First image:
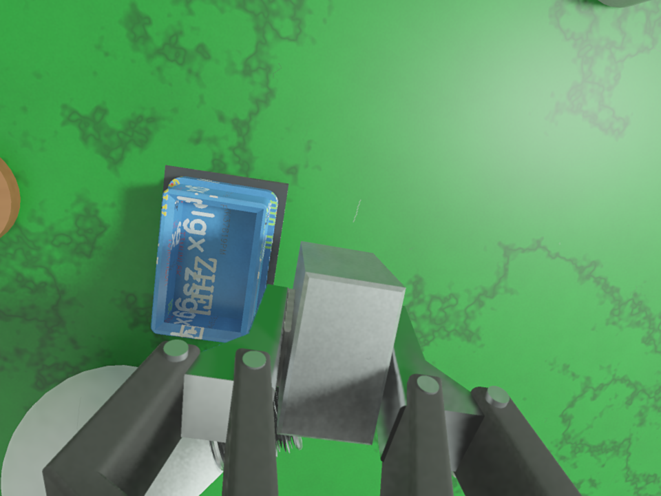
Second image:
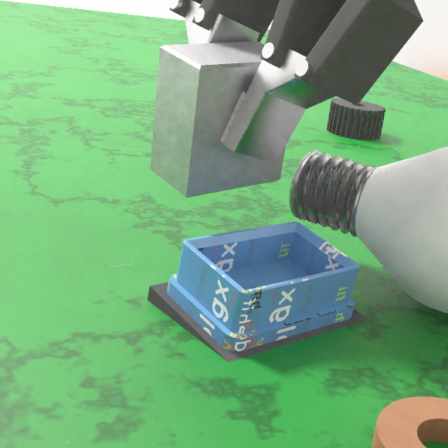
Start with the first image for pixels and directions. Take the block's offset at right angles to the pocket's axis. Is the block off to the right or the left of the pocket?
It's off to the right.
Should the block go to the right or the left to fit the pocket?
It should go to the left.
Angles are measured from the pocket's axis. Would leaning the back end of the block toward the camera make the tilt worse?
Yes
